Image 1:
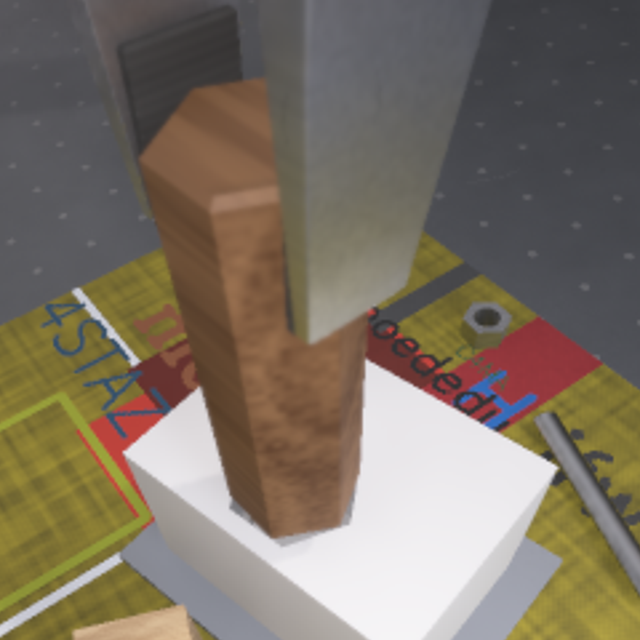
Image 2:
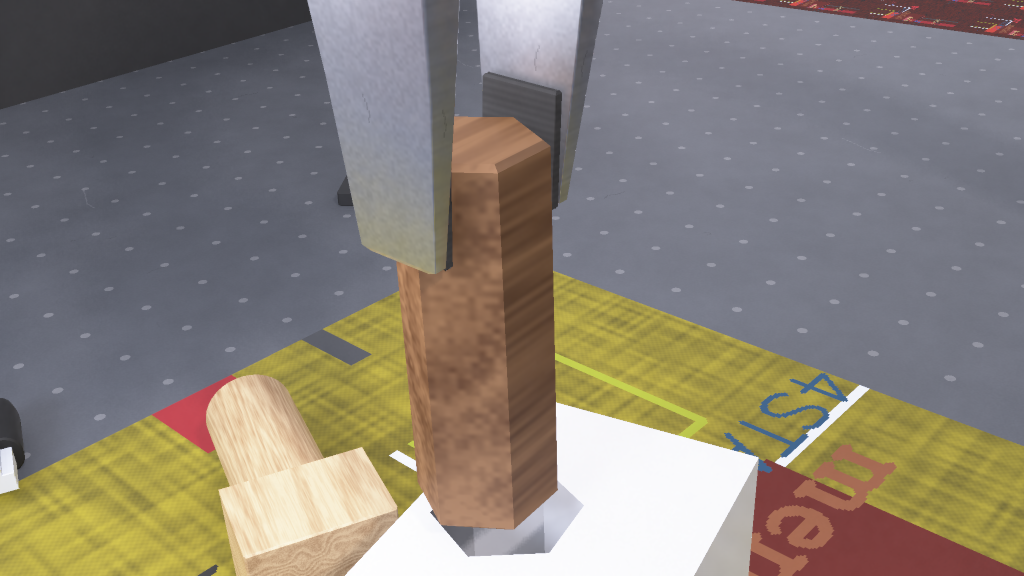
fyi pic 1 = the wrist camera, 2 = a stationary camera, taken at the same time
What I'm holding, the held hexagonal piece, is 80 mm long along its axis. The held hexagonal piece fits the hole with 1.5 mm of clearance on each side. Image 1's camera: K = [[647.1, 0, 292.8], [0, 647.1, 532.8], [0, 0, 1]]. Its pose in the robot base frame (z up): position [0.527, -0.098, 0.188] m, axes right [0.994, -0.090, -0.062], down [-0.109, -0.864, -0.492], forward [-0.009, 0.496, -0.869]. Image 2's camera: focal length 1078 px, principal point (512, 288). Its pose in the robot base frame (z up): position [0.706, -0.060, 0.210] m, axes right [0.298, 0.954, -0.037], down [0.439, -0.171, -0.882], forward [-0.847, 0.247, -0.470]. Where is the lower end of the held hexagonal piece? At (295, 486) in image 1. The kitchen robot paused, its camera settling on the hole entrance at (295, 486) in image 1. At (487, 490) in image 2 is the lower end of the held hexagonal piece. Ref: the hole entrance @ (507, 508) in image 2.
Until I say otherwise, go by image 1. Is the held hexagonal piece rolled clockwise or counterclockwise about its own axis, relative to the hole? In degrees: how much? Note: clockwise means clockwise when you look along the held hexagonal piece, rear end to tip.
Clockwise, 9°
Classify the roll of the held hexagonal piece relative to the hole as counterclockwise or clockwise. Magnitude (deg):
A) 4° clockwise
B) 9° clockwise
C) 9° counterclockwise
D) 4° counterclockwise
B
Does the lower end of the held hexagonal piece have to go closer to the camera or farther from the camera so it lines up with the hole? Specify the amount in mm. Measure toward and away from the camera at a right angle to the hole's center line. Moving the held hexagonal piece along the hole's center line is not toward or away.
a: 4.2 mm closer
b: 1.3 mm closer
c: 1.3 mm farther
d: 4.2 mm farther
d
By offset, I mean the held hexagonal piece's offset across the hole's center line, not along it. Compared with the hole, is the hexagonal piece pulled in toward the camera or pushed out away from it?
Pulled in
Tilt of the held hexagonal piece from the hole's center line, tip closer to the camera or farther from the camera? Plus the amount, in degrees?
0°
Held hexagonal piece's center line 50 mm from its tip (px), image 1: (277, 317)
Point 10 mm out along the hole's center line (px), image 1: (292, 462)
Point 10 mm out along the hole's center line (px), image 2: (505, 472)
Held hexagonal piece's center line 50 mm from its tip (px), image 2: (475, 285)
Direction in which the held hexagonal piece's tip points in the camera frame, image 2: [0.04, 0.88, 0.47]
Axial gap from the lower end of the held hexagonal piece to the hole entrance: 6.2 mm
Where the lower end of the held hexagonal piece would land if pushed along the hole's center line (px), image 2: (488, 513)
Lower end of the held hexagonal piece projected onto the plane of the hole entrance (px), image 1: (297, 501)
